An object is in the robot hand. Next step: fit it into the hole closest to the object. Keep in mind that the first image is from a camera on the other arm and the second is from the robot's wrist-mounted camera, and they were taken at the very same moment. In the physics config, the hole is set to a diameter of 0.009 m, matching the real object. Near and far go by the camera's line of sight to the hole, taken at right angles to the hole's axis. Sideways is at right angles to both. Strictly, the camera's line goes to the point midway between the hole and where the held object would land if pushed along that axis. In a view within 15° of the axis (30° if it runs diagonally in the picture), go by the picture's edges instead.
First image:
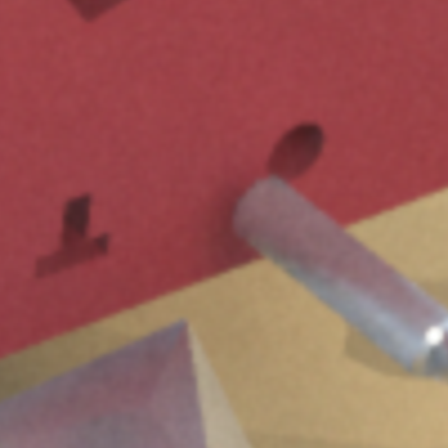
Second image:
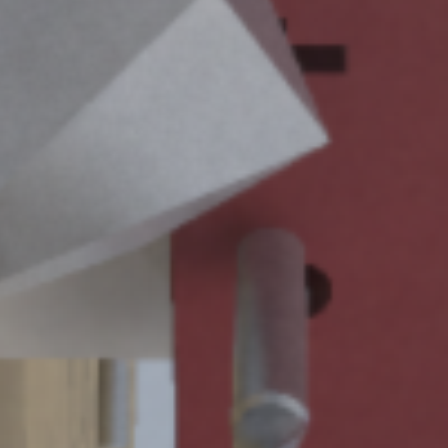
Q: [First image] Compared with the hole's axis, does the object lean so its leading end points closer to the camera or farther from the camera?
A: closer
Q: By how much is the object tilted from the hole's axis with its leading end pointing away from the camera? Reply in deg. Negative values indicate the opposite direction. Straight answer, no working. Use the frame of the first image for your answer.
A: -3
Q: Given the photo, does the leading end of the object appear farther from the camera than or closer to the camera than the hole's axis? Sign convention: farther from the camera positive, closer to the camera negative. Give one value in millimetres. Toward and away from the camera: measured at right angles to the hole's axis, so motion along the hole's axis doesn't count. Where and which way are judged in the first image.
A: -2.7
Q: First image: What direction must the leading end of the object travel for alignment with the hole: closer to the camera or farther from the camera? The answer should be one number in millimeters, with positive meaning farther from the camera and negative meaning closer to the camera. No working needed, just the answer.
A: +2.7
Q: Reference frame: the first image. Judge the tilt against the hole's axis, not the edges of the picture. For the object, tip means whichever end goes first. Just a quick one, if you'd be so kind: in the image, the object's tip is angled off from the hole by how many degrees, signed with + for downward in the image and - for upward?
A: +3°
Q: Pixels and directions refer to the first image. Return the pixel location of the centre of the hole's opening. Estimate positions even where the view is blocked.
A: x=295, y=153
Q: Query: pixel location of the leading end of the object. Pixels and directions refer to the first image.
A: x=254, y=203
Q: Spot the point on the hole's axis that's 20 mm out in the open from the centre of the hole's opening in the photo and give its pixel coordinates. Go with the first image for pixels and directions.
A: x=400, y=241
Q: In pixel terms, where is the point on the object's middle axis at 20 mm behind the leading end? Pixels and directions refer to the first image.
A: x=367, y=292
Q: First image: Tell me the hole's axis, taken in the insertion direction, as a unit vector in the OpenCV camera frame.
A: [-0.52, -0.53, 0.67]
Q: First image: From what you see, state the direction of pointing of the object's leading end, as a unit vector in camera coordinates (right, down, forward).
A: [-0.58, -0.51, 0.63]
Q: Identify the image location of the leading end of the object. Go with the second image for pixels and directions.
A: x=271, y=251
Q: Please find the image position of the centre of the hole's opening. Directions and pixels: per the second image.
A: x=297, y=291
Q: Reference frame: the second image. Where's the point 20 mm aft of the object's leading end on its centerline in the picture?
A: x=270, y=352
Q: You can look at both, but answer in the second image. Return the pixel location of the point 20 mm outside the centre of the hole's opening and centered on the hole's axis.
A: x=301, y=384
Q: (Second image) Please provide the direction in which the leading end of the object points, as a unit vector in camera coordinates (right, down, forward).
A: [0.02, -0.52, 0.86]
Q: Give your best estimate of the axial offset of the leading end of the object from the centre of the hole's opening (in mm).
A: 2.3
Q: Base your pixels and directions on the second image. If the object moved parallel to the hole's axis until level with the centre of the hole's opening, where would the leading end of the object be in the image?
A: x=271, y=241
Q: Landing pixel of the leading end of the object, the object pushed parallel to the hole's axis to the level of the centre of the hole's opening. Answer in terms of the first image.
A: x=243, y=193
